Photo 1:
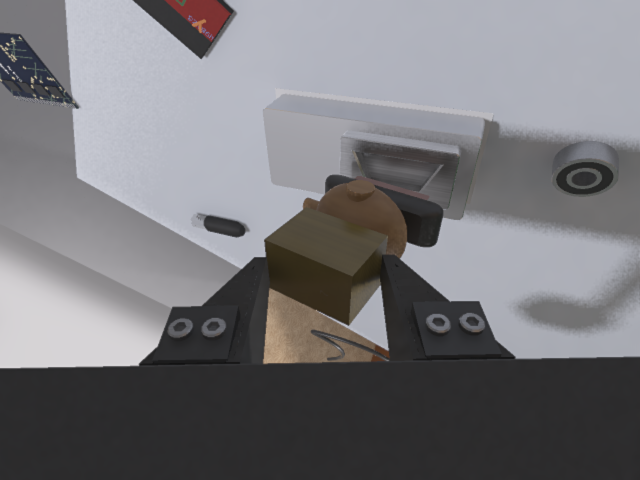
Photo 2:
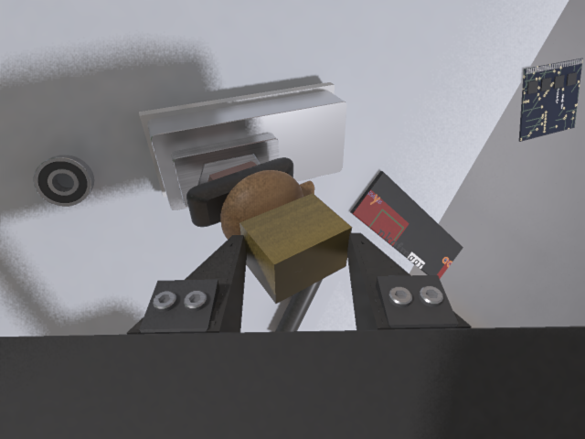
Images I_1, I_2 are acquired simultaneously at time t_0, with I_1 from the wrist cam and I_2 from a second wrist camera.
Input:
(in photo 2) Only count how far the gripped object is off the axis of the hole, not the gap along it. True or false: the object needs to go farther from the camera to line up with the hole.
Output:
True
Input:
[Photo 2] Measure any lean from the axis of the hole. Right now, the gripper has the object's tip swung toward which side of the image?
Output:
Left
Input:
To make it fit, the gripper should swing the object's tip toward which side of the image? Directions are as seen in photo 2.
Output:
Right
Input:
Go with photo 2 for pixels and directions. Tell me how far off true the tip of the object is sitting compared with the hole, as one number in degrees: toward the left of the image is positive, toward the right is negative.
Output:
10°
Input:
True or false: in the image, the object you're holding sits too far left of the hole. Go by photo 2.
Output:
True
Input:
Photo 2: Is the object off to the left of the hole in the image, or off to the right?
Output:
It's off to the left.
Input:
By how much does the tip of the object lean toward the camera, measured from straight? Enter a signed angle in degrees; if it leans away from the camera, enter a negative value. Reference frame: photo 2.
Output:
7°
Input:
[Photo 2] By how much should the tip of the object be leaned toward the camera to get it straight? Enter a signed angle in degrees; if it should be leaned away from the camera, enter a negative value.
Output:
-7°
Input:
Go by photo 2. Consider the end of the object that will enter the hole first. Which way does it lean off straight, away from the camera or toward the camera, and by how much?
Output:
Toward the camera, 7°
